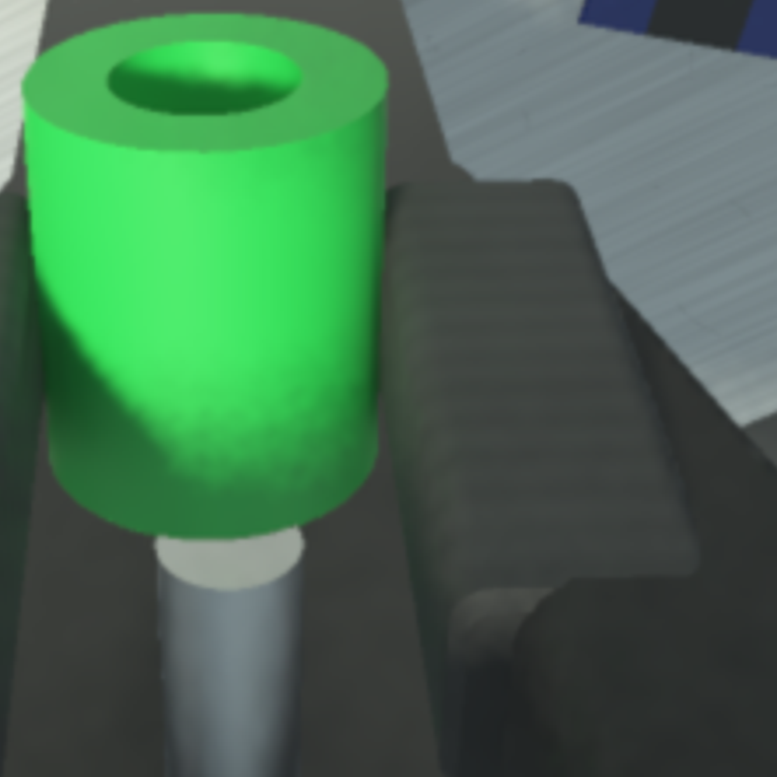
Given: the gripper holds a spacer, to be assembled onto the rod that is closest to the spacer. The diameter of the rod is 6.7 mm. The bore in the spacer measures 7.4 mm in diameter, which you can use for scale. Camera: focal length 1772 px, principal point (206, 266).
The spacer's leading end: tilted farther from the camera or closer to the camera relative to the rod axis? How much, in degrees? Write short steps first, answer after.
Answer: If it were straight, the spacer would be seen about 56° from end-on
It's seen about 56° from end-on
Its tail end leans 56 - 56 = 0°
Answer: 0°

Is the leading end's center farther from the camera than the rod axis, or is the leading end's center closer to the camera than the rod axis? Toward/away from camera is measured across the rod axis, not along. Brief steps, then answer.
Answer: Leading end at (213, 446), rod at (229, 543)
Gap along the axis ≈ 7.5 mm
Pushed straight on, it lands at (216, 588)
Its miss has a component of 45.5 px closer to the camera
Scale that way ≈ 13.83 px/mm
Offset = 45.5 / 13.83 = 3.3 mm
Answer: Closer

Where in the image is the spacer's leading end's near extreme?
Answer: (214, 545)

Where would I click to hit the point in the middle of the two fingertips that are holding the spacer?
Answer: (209, 270)

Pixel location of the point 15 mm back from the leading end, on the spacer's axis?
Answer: (205, 117)

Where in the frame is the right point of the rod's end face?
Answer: (302, 541)

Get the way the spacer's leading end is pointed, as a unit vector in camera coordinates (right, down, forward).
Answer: [0.02, 0.88, 0.47]

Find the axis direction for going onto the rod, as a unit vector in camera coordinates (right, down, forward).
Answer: [0.02, 0.88, 0.47]

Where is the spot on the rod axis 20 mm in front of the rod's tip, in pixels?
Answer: (221, 143)

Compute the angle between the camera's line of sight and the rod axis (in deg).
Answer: 53°

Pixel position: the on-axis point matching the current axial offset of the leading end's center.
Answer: (226, 403)

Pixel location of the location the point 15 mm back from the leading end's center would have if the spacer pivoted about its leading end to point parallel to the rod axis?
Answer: (205, 117)
